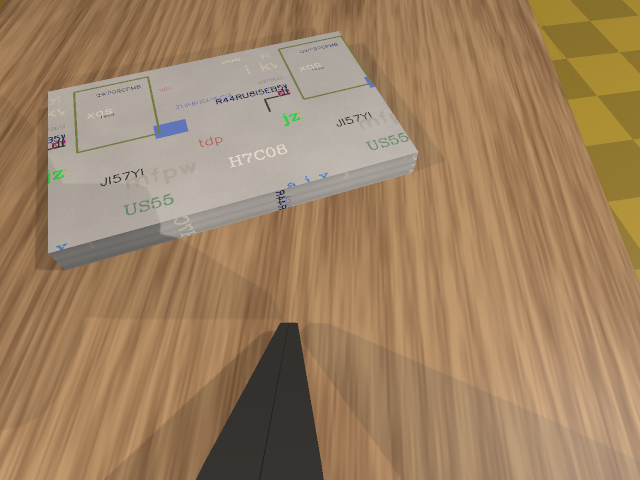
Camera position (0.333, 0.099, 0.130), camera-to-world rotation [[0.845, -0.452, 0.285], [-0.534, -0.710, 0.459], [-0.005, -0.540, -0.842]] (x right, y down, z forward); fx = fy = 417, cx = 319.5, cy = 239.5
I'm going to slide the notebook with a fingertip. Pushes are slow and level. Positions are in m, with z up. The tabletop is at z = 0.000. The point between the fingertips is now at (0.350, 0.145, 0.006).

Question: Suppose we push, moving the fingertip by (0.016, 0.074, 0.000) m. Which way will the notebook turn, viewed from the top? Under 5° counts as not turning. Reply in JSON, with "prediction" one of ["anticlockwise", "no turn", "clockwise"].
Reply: {"prediction": "no turn"}

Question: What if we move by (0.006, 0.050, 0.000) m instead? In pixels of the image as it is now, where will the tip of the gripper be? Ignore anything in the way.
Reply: (235, 211)
